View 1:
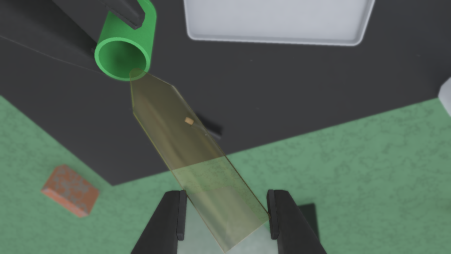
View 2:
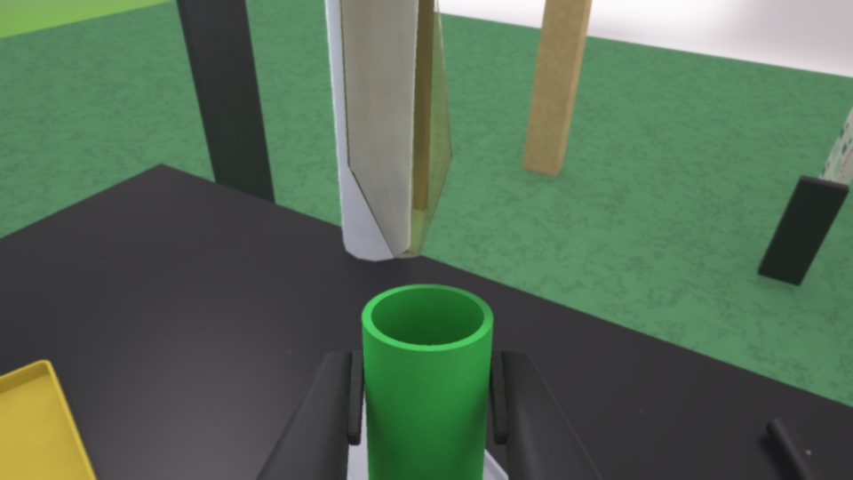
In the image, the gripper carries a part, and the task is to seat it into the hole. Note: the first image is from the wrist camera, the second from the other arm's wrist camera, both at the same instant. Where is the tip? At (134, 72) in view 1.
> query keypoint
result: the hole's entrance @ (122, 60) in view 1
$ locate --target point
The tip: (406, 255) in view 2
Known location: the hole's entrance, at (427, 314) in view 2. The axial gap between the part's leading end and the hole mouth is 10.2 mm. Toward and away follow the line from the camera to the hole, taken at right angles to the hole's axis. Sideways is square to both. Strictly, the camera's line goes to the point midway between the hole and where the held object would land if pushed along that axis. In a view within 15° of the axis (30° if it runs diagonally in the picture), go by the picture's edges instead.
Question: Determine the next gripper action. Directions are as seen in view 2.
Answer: Swing the part's tail end 4° right and 34° toward the camera, pivoting on its tip. Shift the part 4.2 mm right and 5.8 mm toward the camera. Then push it straight in.
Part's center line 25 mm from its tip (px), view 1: (161, 110)
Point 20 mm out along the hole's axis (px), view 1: (116, 87)
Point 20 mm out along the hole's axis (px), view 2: (428, 220)
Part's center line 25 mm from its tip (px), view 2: (398, 139)
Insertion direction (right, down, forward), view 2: [-0.01, 0.92, 0.38]
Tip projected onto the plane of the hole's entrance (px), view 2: (407, 300)
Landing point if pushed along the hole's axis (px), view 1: (137, 59)
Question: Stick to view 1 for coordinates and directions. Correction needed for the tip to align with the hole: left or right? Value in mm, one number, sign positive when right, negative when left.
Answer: -6.4
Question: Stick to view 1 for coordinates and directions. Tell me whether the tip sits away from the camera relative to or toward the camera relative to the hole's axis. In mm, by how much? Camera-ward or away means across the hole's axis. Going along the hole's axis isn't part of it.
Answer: 3.2 mm toward
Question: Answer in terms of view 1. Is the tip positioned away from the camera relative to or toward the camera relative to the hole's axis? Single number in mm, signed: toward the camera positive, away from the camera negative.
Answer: 3.2
